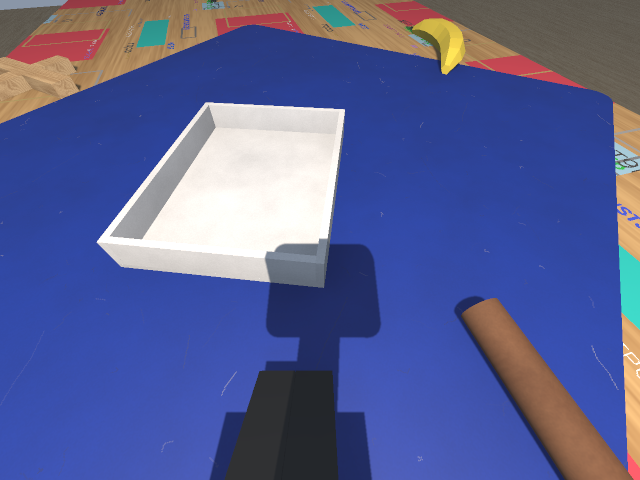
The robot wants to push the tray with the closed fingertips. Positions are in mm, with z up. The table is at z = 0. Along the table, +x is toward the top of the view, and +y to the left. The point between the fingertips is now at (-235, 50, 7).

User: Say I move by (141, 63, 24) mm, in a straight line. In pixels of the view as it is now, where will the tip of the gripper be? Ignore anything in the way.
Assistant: (204, 131)

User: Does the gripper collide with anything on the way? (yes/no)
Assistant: yes
